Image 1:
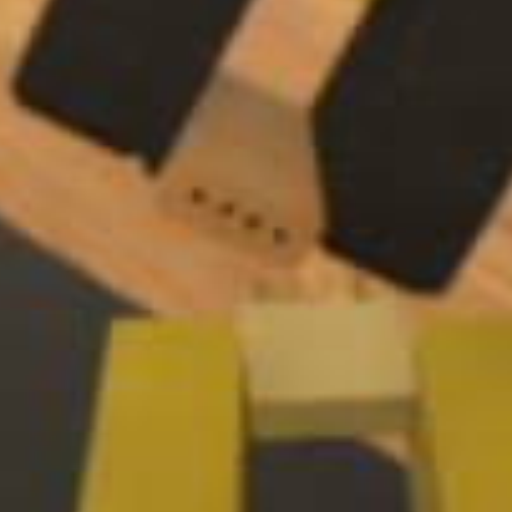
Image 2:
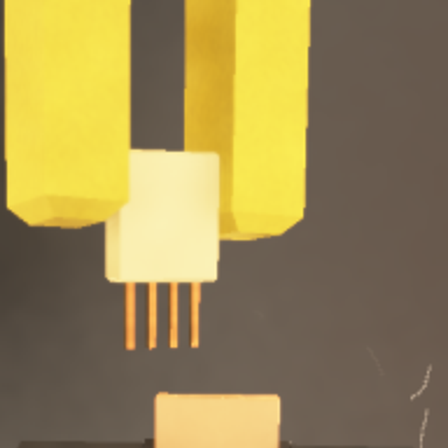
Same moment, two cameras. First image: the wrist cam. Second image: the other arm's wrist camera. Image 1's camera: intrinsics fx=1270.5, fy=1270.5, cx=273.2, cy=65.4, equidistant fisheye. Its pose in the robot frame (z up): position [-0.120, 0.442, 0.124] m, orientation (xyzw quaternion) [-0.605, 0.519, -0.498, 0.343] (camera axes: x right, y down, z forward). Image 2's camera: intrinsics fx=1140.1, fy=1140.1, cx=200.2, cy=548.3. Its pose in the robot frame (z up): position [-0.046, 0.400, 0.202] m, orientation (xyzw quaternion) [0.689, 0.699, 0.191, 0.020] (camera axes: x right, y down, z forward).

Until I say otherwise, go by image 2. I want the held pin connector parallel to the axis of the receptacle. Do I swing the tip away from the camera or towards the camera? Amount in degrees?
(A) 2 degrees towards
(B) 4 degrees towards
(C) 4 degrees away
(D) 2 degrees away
B

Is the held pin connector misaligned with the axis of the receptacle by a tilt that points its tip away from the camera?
Yes

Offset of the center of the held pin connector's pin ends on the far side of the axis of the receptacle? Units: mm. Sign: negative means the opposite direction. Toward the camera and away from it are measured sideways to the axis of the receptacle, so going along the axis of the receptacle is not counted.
0

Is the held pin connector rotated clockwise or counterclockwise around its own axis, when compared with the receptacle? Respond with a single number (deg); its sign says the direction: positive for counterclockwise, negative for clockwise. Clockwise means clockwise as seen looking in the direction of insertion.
29

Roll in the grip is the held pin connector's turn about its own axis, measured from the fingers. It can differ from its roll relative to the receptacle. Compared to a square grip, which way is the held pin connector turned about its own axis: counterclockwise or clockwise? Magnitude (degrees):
0 degrees

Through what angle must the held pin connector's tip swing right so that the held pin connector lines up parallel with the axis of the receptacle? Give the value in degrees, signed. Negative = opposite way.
0

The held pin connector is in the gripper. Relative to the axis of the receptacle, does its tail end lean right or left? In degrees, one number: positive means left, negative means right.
0

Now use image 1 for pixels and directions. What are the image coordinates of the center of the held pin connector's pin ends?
(308, 279)

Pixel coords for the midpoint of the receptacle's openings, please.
(239, 218)

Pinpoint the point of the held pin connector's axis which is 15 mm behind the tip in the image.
(326, 380)

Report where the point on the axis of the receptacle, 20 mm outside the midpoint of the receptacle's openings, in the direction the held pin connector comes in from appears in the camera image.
(241, 357)

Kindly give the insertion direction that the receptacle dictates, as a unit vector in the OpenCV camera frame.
[-0.03, -0.36, 0.93]

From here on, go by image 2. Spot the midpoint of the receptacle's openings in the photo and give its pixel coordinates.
(217, 396)

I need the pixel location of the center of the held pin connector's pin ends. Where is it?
(161, 347)

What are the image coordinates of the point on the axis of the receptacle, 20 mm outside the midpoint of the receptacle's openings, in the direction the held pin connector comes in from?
(221, 202)

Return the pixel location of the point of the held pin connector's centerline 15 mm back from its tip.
(162, 199)

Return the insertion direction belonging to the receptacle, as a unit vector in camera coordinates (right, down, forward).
[-0.01, 0.98, 0.22]

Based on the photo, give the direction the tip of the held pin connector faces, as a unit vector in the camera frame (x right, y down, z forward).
[-0.02, 0.96, 0.28]

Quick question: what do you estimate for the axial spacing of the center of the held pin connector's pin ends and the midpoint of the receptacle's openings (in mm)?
5 mm

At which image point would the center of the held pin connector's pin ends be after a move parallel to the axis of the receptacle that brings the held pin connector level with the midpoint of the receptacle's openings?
(161, 396)

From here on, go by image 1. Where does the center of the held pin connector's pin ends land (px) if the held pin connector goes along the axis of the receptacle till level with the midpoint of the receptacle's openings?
(305, 247)

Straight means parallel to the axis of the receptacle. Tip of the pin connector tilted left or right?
Left

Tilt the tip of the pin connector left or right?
Right
